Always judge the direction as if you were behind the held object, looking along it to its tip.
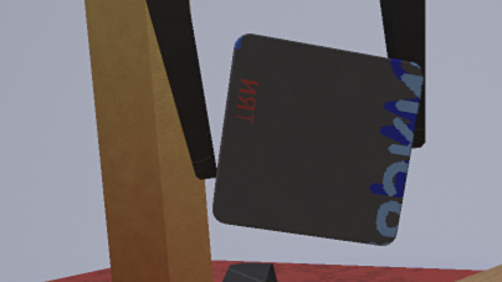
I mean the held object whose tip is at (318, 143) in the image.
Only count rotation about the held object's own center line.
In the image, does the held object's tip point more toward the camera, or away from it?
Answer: toward
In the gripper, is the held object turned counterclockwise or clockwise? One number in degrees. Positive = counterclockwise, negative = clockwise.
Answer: 17
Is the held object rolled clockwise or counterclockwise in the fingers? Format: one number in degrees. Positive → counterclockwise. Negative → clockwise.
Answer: 17
